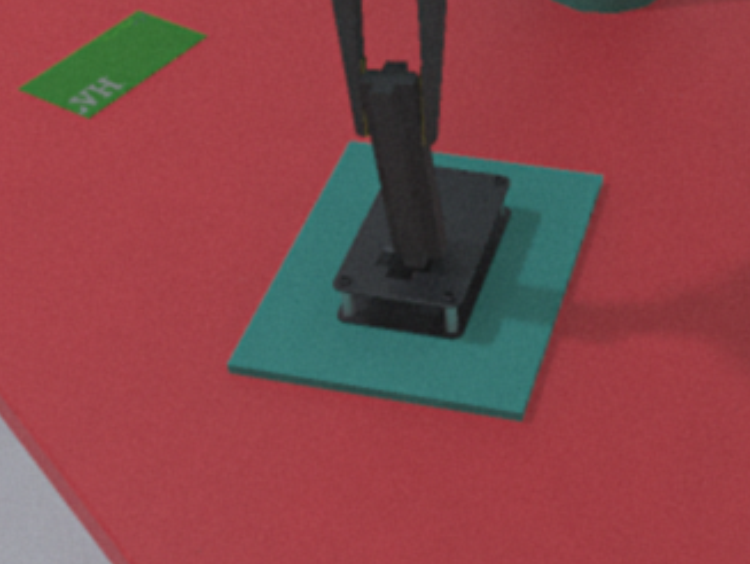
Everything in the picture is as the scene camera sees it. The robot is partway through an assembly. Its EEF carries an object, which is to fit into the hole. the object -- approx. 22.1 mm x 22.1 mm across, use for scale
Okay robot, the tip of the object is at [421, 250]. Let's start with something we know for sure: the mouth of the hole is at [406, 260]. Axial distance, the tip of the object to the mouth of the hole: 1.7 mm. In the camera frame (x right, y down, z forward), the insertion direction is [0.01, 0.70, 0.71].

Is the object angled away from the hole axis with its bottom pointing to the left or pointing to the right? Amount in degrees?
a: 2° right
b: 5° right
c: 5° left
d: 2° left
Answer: b

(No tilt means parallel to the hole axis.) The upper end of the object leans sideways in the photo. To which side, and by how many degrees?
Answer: Left, 5°

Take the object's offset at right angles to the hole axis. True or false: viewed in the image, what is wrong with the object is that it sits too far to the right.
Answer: True

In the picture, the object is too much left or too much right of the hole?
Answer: Too much right

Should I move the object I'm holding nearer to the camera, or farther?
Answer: I should move it nearer.

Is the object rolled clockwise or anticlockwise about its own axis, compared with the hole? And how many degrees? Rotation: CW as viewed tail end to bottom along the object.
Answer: 0°

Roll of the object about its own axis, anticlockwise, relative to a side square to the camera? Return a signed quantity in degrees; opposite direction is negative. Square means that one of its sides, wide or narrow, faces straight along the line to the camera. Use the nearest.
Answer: -23

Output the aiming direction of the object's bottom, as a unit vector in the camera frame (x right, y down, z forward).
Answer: [0.08, 0.69, 0.72]

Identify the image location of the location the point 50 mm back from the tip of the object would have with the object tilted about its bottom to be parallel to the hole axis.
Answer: [413, 157]
